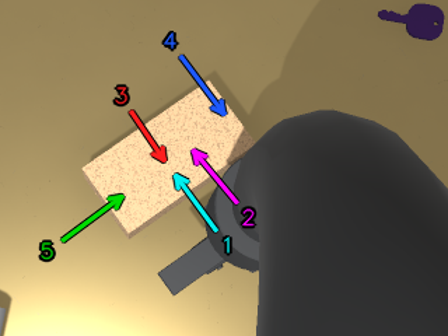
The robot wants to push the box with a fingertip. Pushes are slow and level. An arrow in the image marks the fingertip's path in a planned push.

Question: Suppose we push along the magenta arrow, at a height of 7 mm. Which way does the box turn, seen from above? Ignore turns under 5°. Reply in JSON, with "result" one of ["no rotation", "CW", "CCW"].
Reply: {"result": "CCW"}
